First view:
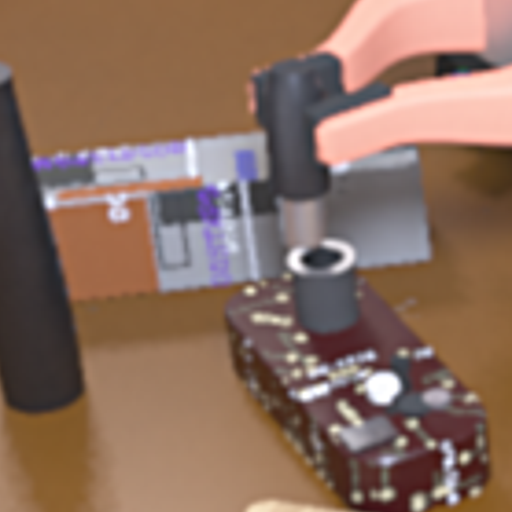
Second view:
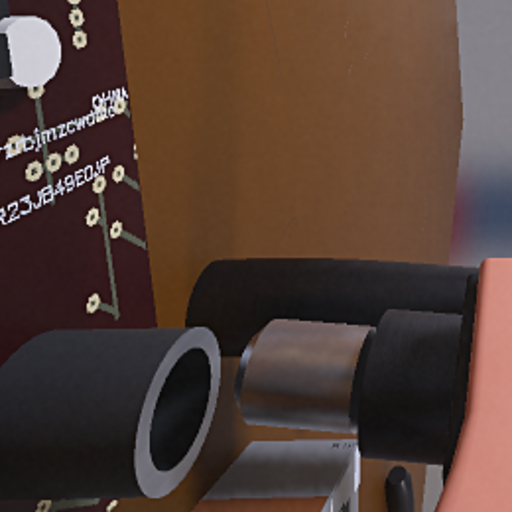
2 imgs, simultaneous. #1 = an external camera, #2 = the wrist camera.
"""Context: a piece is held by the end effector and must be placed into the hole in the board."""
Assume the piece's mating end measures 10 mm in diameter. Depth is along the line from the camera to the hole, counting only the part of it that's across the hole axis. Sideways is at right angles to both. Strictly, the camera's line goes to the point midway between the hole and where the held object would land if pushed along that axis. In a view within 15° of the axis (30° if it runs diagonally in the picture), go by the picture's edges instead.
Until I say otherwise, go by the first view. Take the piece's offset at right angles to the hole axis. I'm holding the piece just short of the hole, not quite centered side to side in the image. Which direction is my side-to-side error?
Leftward.
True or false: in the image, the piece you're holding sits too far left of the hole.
True
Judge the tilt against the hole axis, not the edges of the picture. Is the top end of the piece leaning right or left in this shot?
Right.
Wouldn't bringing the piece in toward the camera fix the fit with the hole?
No
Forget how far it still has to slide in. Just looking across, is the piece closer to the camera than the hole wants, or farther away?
closer
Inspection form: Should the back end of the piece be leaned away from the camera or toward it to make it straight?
The back end should be leaned 5° toward the camera.
